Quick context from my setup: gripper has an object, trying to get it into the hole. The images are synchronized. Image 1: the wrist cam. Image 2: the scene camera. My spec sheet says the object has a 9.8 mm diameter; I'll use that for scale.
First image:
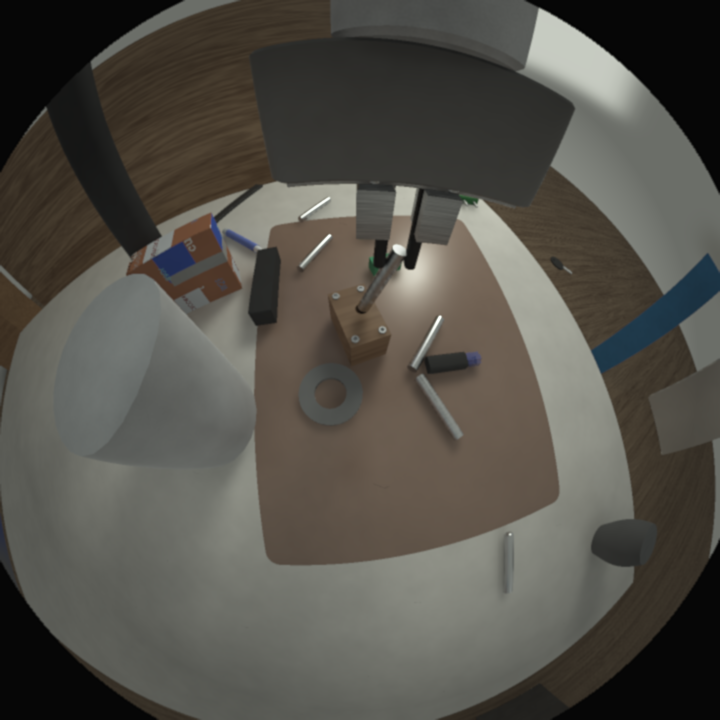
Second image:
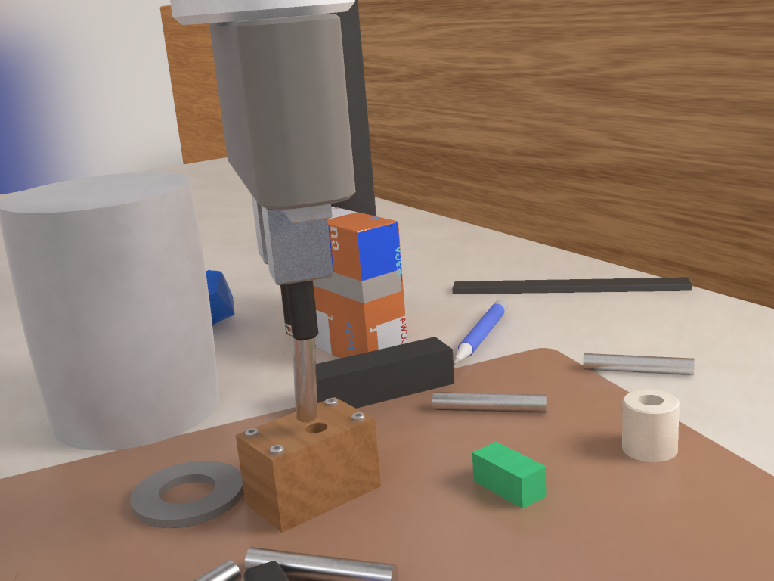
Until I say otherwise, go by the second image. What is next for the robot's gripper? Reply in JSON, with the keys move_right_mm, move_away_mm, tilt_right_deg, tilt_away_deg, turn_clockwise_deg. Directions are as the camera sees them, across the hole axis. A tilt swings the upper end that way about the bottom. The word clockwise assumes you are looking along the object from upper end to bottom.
{"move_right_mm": 3.6, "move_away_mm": 1.8, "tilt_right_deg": -3, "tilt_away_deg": 18, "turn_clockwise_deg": 0}
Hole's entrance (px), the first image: (361, 308)
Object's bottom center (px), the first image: (363, 306)
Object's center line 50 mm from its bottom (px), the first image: (391, 263)
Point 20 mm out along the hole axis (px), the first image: (362, 293)
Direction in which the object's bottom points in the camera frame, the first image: [-0.32, 0.37, 0.87]
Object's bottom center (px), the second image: (306, 415)
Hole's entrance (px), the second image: (316, 427)
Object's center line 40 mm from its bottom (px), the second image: (303, 346)
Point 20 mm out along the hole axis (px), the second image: (311, 387)
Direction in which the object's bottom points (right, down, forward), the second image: [-0.02, 0.81, 0.59]
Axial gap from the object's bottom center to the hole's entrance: 8 mm
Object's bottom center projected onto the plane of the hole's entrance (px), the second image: (308, 430)
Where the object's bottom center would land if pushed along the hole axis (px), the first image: (363, 312)

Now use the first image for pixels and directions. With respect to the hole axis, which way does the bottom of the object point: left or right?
Left
